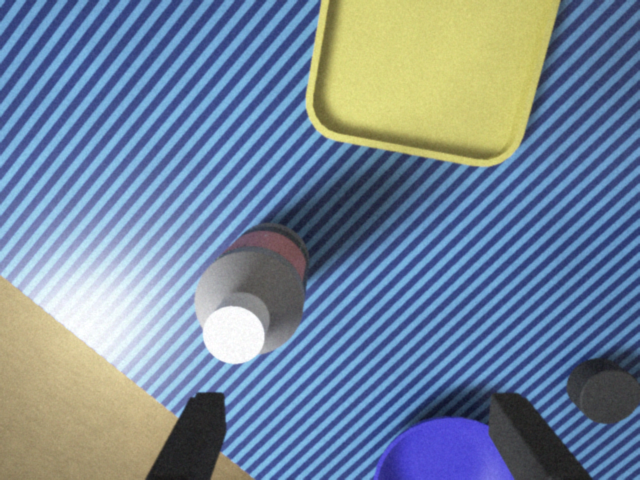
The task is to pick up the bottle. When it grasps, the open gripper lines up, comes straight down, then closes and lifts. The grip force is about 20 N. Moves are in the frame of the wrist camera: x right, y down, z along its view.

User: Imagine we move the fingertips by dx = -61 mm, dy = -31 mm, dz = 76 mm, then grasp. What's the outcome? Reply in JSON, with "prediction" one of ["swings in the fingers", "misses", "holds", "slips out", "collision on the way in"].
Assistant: {"prediction": "slips out"}
